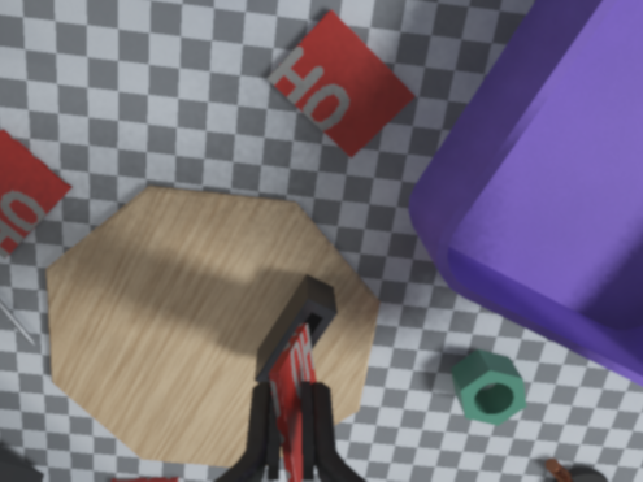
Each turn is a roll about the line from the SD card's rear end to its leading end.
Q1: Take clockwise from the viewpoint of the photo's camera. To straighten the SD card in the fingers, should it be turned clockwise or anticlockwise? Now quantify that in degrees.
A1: 9.8° clockwise

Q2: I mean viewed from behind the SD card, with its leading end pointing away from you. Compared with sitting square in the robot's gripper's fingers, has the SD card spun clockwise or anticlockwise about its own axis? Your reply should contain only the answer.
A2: anticlockwise
